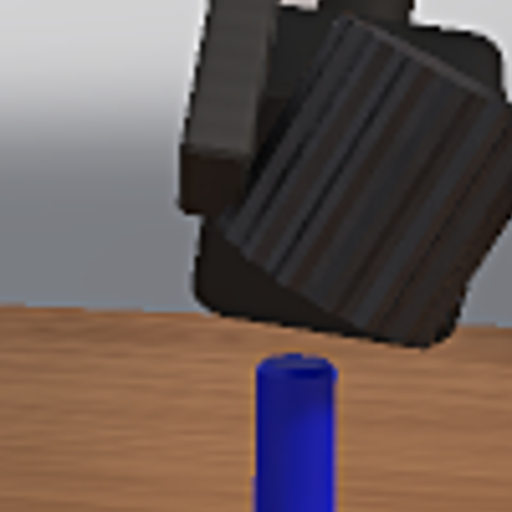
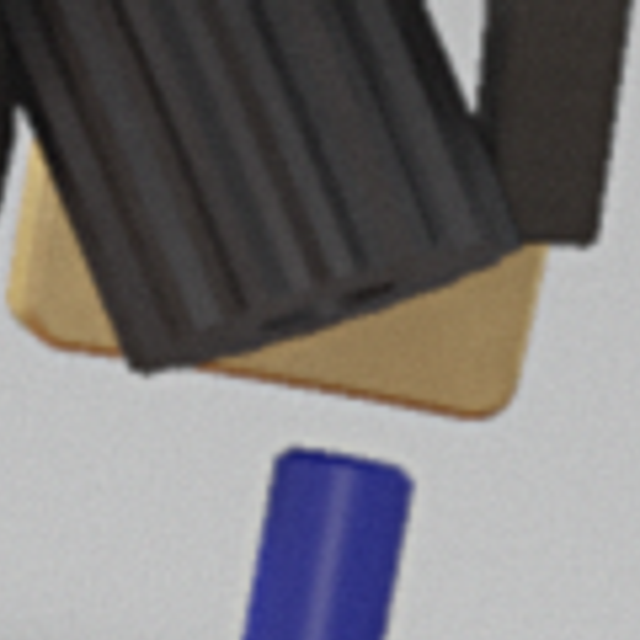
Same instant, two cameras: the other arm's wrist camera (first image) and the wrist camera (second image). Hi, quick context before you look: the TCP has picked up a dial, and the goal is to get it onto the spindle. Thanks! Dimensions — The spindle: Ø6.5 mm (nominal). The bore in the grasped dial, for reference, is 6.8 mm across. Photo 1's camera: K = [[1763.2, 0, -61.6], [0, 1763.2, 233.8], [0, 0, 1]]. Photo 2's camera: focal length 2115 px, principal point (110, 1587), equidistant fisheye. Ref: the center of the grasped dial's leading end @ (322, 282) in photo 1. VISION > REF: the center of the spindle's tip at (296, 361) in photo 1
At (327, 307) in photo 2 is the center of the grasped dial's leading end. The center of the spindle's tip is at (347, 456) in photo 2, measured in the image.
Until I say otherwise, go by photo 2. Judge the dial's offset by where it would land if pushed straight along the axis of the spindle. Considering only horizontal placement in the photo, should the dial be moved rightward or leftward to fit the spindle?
It should be moved rightward.
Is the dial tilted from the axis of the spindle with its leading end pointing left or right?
Right
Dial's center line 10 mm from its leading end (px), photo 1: (389, 173)
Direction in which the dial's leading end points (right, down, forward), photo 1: [-0.46, 0.85, 0.26]
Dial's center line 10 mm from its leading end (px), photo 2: (249, 115)
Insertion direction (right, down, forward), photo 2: [-0.16, 0.87, 0.46]
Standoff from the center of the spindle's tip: 7 mm
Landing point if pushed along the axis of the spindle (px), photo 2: (301, 451)
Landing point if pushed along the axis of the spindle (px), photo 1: (321, 369)
